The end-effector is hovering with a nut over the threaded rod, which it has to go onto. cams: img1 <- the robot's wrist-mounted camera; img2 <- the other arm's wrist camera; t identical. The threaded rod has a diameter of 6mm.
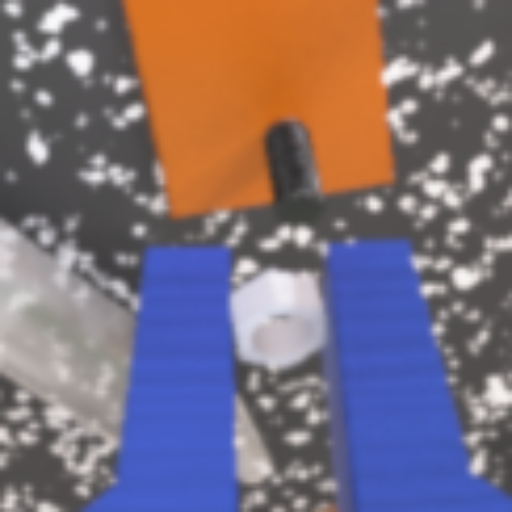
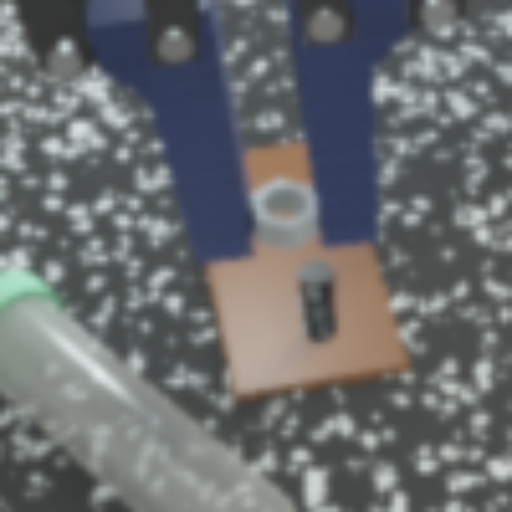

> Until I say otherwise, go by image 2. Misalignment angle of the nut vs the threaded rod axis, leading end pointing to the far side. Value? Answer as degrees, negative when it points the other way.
2
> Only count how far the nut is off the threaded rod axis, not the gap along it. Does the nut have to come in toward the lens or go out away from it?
out
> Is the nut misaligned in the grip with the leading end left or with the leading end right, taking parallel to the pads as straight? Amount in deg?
Can't tell exactly from this view: probably between 25° left and 11° right. A closer look or another angle would help.
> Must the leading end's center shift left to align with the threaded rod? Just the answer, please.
no
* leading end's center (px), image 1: (273, 301)
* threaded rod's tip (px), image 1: (300, 210)
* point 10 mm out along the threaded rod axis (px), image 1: (311, 270)
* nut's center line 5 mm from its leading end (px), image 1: (281, 334)
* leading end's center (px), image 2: (284, 227)
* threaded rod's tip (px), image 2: (316, 271)
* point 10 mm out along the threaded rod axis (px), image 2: (313, 226)
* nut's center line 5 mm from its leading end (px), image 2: (284, 203)
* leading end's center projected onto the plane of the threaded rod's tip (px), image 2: (289, 283)
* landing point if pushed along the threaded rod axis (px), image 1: (262, 227)
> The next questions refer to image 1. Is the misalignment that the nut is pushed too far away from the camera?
Yes
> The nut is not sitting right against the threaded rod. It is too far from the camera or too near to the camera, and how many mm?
Too far from the camera, by 1.5 mm.
